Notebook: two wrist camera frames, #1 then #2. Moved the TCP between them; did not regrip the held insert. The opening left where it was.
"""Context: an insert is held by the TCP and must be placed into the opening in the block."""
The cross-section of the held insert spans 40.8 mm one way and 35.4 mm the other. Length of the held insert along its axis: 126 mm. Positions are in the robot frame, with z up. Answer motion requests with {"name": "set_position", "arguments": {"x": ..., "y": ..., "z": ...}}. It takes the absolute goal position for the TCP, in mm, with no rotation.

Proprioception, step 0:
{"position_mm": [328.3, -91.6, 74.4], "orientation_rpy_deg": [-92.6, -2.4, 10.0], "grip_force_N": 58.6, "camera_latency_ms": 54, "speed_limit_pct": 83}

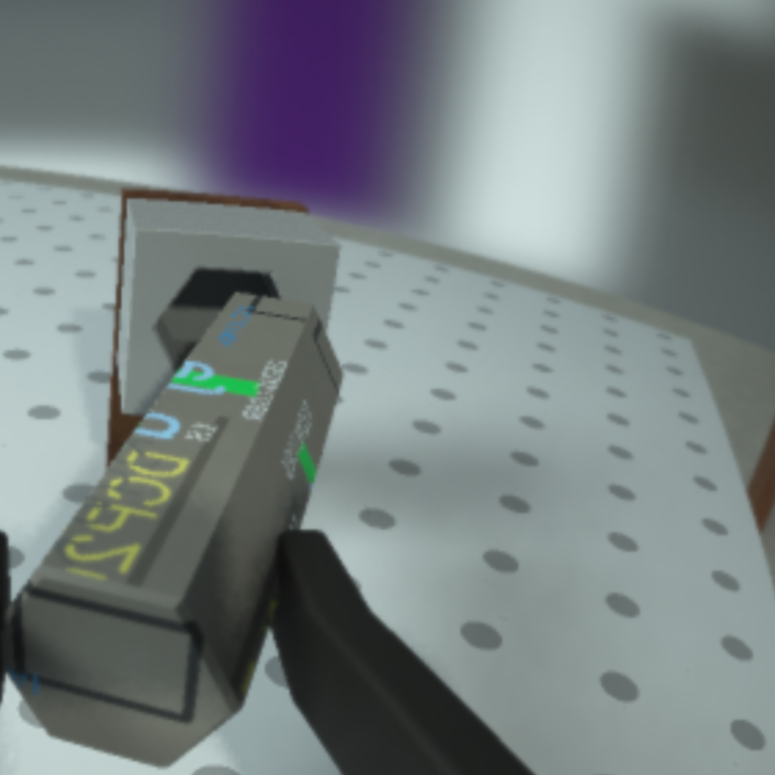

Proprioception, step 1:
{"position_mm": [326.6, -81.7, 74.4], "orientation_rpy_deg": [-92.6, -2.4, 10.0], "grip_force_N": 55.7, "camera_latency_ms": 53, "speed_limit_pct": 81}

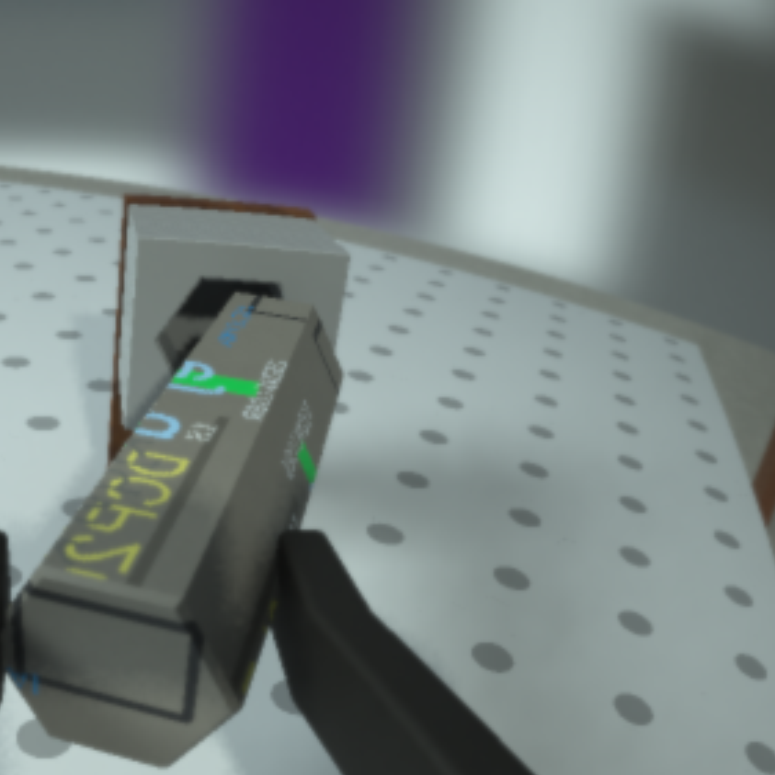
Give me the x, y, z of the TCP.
[326.6, -81.7, 74.4]
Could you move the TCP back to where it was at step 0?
{"name": "set_position", "arguments": {"x": 328.3, "y": -91.6, "z": 74.4}}
